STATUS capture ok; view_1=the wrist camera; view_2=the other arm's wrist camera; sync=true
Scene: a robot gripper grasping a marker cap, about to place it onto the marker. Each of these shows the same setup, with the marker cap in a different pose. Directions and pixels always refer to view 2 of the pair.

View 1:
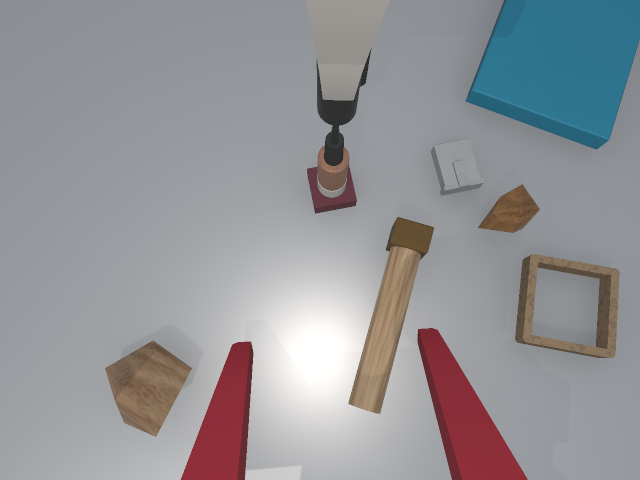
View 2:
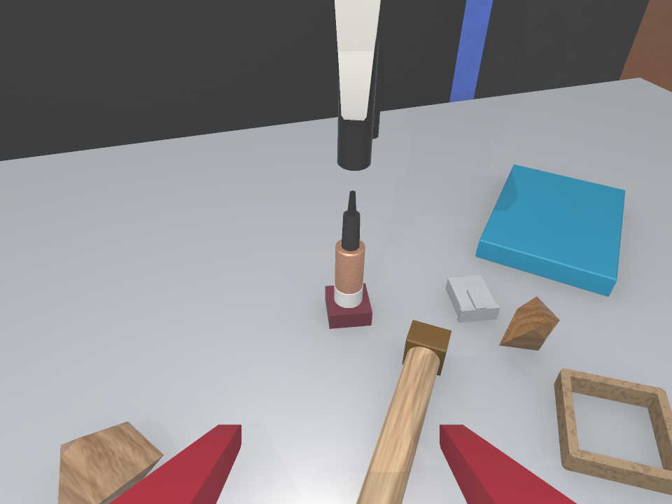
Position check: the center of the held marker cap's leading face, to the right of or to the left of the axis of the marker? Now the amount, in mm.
0.0 mm

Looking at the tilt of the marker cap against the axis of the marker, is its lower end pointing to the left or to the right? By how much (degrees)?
0.0 degrees

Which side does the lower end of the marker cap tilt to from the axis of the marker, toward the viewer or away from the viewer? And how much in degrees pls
0.0 degrees

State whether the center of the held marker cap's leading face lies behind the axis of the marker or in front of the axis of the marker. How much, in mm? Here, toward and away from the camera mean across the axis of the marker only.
0.0 mm

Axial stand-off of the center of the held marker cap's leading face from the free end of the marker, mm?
11.8 mm

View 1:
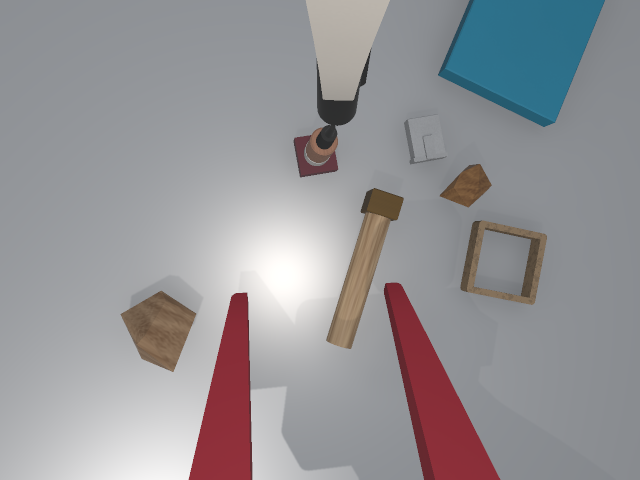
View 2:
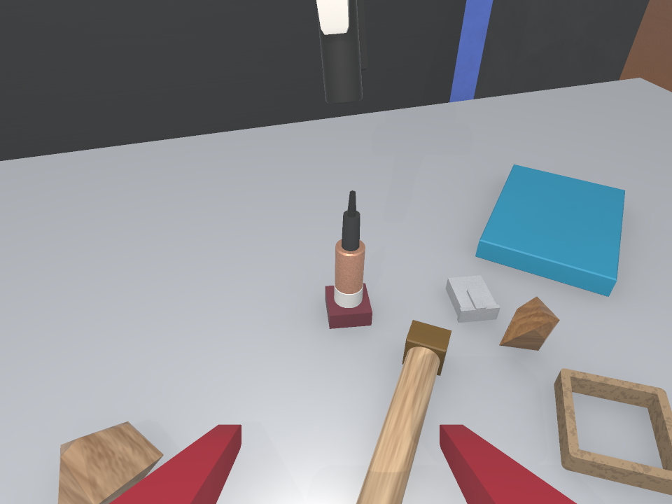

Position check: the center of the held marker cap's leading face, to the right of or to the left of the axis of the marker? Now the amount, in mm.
3.9 mm left

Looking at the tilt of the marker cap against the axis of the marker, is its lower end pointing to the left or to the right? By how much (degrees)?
6.3 degrees right

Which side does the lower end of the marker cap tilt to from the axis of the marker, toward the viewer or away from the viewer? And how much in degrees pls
13.4 degrees toward

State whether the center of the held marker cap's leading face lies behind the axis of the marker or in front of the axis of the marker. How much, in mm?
2.3 mm in front

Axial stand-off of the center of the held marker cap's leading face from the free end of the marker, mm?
34.8 mm

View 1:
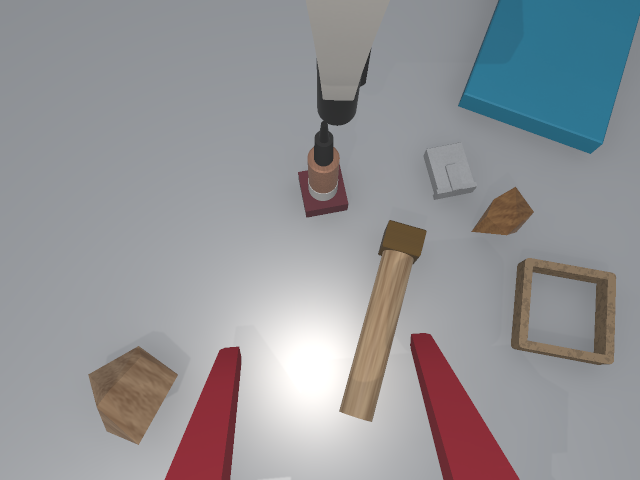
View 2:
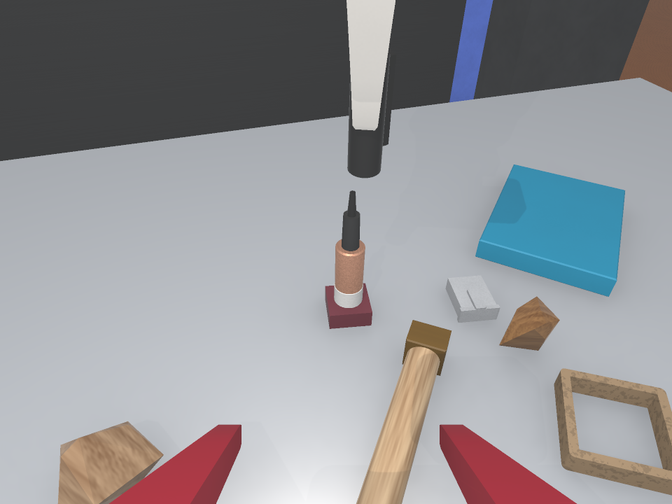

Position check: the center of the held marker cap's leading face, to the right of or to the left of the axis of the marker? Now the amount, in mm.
3.6 mm right

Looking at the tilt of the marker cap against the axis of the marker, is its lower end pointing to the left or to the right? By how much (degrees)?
0.1 degrees right

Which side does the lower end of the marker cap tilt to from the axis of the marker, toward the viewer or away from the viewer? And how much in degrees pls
2.3 degrees away

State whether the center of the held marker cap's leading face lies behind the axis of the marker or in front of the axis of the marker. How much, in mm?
0.2 mm in front

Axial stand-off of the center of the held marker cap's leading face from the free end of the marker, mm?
9.6 mm

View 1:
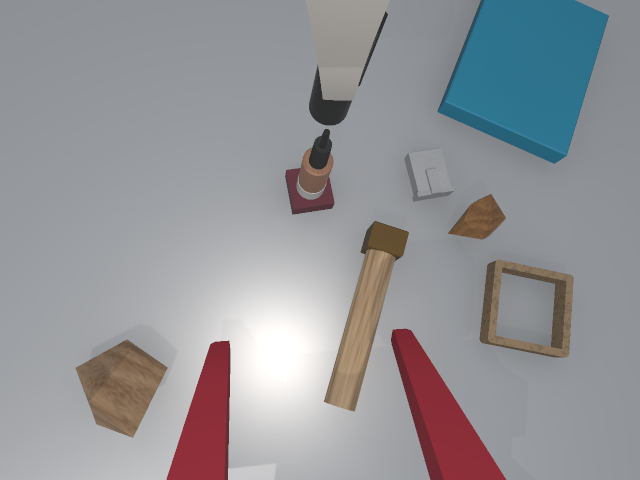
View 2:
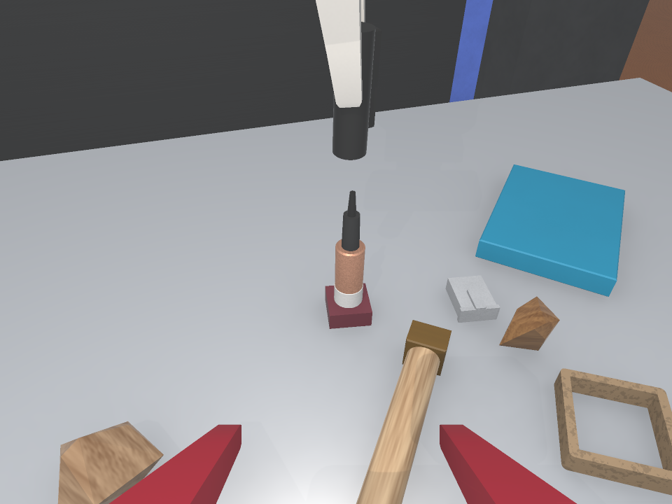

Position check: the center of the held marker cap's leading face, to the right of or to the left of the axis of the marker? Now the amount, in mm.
1.7 mm left

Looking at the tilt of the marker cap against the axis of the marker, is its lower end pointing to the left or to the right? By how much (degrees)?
0.7 degrees left

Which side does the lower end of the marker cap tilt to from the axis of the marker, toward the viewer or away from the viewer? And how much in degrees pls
0.2 degrees toward

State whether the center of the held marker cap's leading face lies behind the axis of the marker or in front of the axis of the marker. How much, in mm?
0.0 mm

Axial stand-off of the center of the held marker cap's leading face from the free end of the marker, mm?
15.8 mm

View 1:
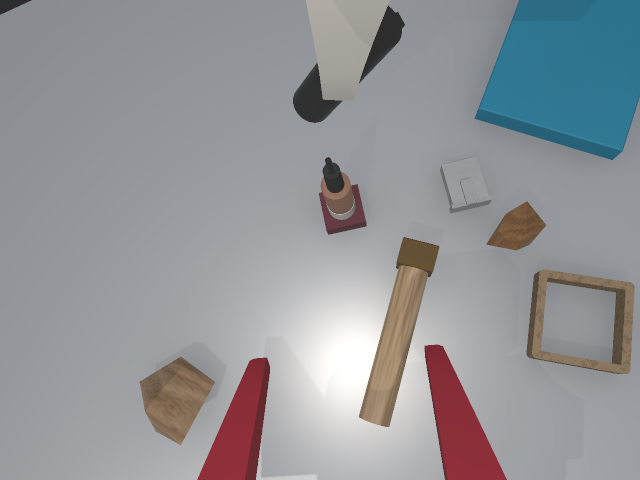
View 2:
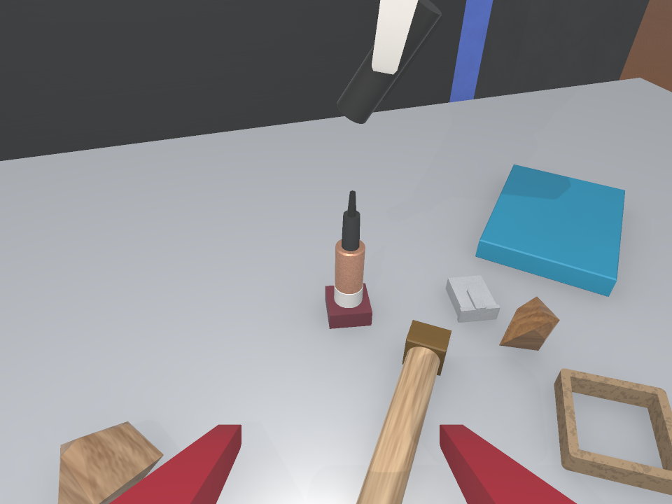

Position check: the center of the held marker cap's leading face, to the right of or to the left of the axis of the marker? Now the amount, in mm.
1.6 mm left

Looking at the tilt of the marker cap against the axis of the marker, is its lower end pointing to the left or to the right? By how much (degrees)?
30.2 degrees left

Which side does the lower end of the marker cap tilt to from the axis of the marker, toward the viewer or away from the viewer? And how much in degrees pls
2.4 degrees away

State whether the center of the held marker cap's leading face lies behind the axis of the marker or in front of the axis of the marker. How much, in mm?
6.1 mm behind

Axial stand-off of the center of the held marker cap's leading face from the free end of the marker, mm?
27.1 mm

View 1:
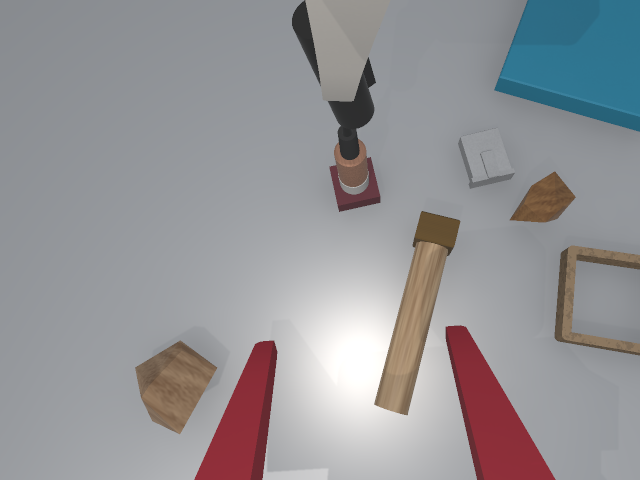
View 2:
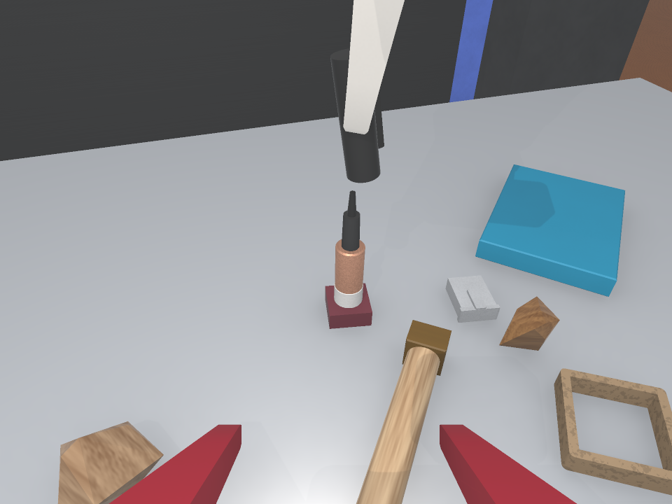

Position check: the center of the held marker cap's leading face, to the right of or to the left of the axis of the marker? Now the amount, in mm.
3.5 mm right

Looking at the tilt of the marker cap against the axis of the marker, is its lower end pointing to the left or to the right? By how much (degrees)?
8.7 degrees right

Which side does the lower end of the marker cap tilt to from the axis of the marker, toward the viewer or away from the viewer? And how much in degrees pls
2.1 degrees toward

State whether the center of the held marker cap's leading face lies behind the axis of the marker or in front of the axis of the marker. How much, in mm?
3.6 mm in front

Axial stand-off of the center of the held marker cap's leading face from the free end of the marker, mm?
9.4 mm
